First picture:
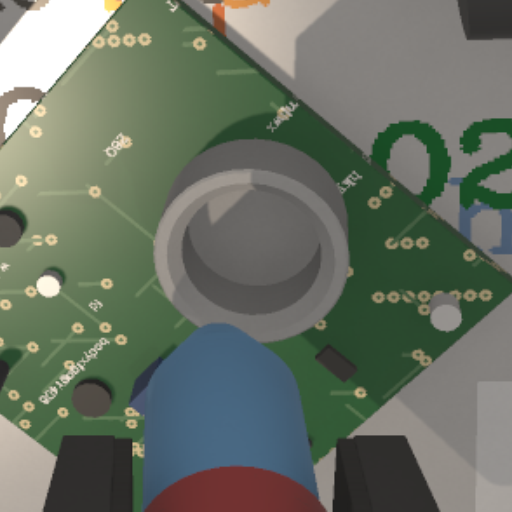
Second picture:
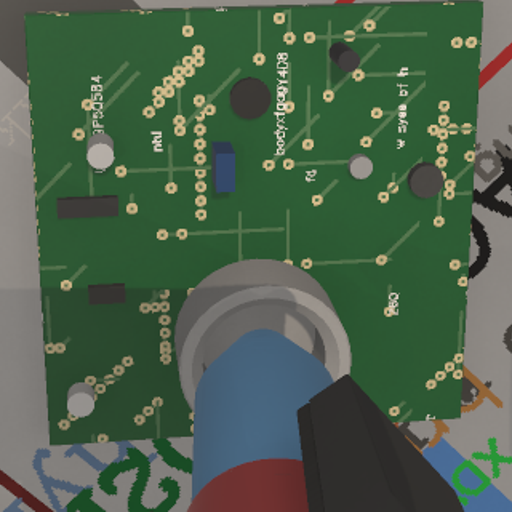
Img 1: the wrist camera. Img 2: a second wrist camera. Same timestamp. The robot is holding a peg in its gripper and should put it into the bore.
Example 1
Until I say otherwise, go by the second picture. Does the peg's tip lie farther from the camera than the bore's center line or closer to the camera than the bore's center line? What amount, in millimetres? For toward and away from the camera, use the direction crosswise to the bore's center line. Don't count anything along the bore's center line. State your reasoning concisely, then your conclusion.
The second picture: leading end at (262, 356), bore at (266, 367)
The first picture: leading end at (218, 352), bore at (250, 260)
Let g be the gap along the axis, d the offset away from the second picture's camera, and s the offset to the right in the second picture
s ≈ -0.1 mm
In the second picture it looks -1.8 mm out along the axis: 0.49 g + 0.87 d = -1.8
In the first picture it looks 13.5 mm out along the axis: 0.47 g - 0.84 d - 0.28 s = 13.5
Solving: g = 12.4 mm, d = -9.1 mm
=> 9.1 mm closer

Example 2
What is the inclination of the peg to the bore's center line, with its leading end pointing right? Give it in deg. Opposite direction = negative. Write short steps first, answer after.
Leading end at (262, 356)
30 mm back along its center line: (272, 485)
If it were straight, that would be at (297, 467)
The difference has a component of 29.0 px left
At about 7.87 px/mm, that's 29.0 / 7.87 = 3.7 mm
Its tail end leans asin(3.7 / 30) = 7° that way, so its leading end points right
=> 7

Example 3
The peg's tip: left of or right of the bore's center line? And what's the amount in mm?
0.1 mm left

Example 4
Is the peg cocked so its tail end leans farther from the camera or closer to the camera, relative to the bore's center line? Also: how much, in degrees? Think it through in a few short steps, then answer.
Leading end at (262, 356)
30 mm back along its center line: (272, 485)
If it were straight, that would be at (297, 467)
The difference has a component of 10.5 px farther from the camera
At about 6.81 px/mm, that's 10.5 / 6.81 = 1.5 mm
Its tail end leans asin(1.5 / 30) = 3° that way, so its leading end points closer to the camera
=> 3 degrees farther

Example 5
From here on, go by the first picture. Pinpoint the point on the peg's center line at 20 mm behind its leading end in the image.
(225, 440)

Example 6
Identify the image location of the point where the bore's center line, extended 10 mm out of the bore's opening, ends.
(245, 293)

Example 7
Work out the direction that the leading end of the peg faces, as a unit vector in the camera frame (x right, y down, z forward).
[0.00, -0.35, 0.94]

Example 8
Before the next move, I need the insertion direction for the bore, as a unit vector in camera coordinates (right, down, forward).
[0.13, -0.34, 0.93]

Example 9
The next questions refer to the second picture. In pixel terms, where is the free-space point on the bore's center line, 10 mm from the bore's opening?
(275, 397)

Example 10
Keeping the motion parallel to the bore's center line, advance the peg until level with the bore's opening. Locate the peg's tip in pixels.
(251, 320)

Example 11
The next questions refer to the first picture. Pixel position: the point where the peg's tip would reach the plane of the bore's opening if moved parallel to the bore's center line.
(225, 307)

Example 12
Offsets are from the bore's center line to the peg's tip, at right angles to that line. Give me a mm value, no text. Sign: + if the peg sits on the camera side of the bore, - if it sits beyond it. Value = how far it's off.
-8.6

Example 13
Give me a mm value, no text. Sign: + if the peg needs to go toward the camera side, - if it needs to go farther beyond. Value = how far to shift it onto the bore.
8.6
